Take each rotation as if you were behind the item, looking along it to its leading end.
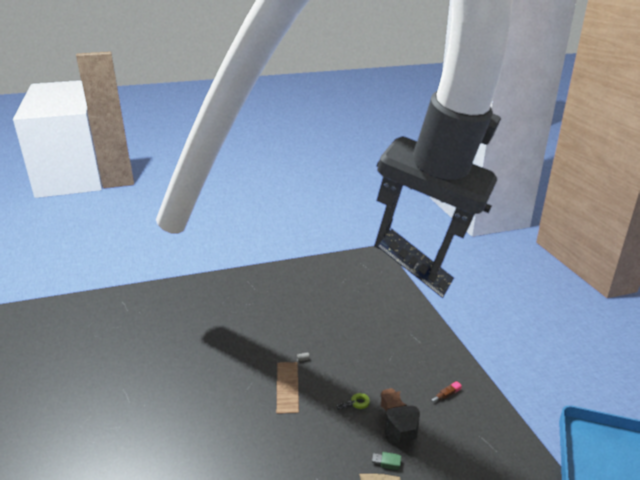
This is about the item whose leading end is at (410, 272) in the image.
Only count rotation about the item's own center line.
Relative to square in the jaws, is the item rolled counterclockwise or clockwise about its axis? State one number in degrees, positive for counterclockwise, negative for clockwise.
17
